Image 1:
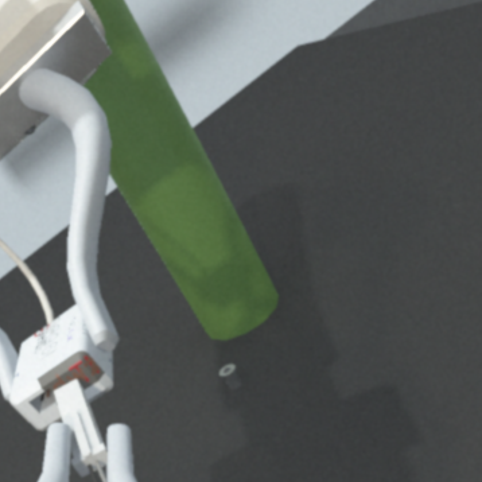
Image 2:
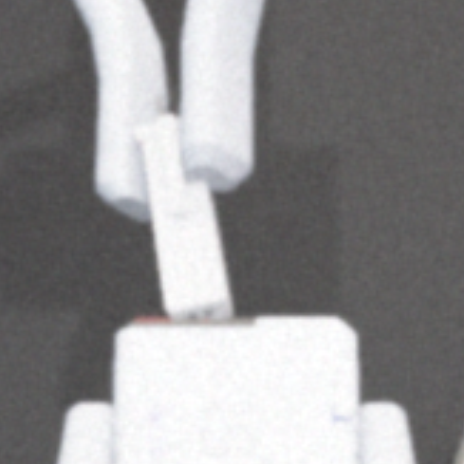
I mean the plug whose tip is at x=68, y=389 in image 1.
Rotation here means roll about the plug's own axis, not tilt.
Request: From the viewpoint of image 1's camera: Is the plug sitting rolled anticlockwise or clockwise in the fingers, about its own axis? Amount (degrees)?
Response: 27° anticlockwise
